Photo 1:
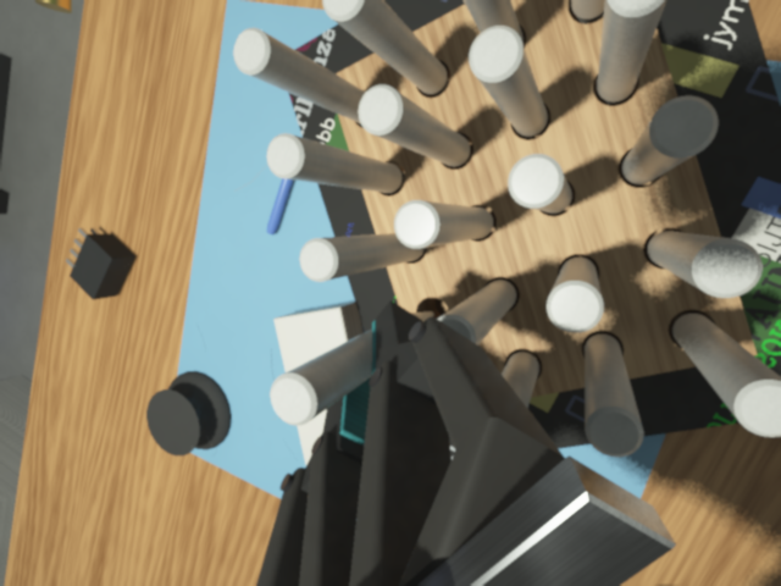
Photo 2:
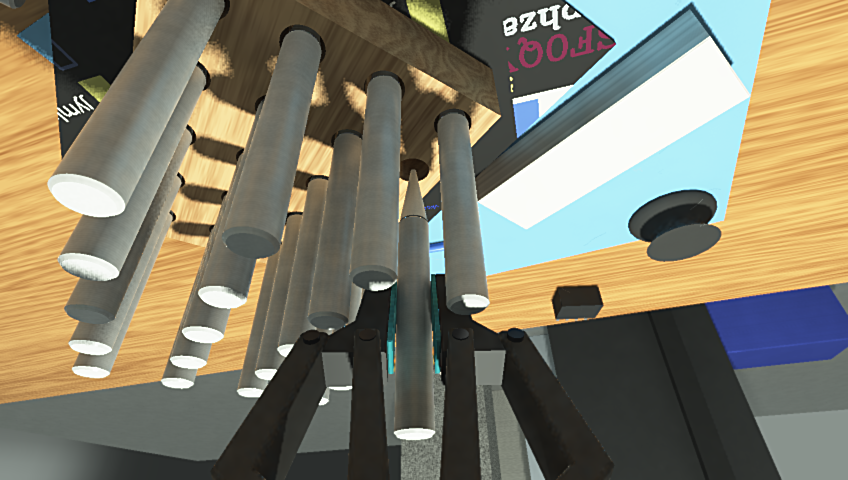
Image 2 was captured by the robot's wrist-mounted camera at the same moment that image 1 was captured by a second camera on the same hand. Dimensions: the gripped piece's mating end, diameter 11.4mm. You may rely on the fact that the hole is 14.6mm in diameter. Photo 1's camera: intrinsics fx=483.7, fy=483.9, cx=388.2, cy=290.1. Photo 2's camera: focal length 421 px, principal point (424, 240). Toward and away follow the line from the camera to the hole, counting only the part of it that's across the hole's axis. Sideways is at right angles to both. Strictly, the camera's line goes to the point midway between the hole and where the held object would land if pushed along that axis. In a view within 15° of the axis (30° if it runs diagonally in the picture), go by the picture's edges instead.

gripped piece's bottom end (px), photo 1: (431, 314)
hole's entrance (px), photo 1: (432, 314)
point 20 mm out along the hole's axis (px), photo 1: (417, 323)
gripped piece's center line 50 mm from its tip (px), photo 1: (386, 341)
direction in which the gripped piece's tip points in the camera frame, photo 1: [0.37, -0.13, 0.92]
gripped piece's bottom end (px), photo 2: (413, 171)
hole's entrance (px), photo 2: (412, 170)
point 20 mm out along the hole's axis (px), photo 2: (412, 206)
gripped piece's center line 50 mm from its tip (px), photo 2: (413, 270)
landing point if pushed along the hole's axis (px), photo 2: (413, 170)
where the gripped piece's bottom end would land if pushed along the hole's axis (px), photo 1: (431, 314)

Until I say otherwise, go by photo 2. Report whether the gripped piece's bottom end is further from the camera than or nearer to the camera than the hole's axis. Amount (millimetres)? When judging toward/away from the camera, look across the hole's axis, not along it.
0 mm

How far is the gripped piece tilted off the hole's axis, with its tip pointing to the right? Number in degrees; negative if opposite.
0

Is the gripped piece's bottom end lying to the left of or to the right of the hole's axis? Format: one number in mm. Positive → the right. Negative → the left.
0

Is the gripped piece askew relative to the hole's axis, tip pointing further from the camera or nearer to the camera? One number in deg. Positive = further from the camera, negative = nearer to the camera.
0
